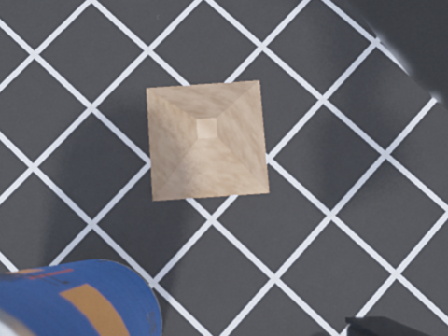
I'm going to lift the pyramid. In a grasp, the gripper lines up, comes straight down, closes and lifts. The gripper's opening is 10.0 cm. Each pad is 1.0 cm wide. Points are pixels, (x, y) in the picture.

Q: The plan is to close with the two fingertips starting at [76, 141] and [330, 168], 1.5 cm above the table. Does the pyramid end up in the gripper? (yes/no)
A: no
